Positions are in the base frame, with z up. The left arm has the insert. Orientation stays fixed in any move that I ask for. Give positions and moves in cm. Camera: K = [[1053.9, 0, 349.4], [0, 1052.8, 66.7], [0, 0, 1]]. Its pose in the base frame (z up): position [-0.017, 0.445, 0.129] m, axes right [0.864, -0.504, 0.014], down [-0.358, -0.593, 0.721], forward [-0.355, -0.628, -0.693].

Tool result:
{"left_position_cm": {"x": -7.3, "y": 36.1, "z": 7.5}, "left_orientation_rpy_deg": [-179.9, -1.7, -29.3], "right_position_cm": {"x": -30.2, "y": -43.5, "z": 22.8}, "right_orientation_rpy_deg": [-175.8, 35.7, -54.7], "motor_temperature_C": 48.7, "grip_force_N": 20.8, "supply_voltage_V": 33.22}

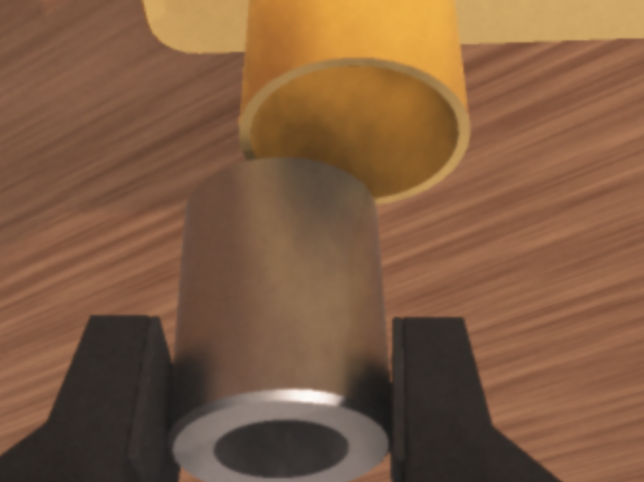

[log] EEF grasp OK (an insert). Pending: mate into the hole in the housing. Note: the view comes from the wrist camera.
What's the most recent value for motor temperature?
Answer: 48.7 C
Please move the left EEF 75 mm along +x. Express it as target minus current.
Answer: {"x": 7.5, "y": 0.0, "z": 0.0}
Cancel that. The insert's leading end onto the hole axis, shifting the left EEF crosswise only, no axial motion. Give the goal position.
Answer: {"x": -5.9, "y": 36.7, "z": 7.5}
